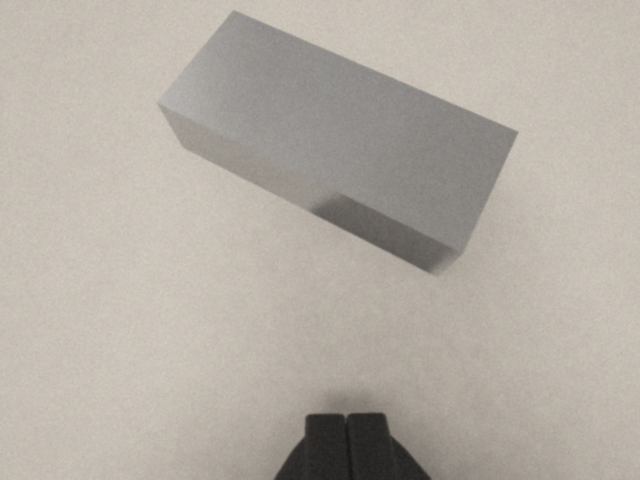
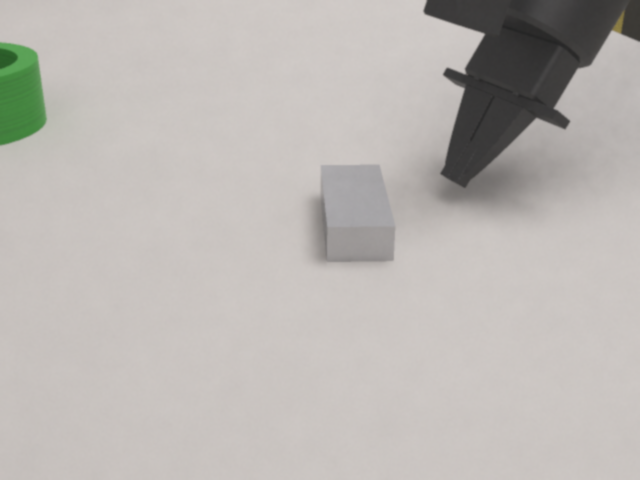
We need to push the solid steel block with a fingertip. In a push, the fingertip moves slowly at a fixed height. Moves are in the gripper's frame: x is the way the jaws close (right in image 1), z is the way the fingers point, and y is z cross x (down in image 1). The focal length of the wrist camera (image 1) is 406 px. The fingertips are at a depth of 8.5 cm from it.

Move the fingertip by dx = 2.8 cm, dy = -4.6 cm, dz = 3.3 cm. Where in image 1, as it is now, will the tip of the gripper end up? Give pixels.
[444, 188]

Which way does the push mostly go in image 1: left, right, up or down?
up

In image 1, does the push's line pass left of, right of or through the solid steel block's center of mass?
Right of it

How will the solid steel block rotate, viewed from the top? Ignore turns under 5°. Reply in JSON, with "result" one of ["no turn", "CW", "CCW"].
{"result": "CCW"}
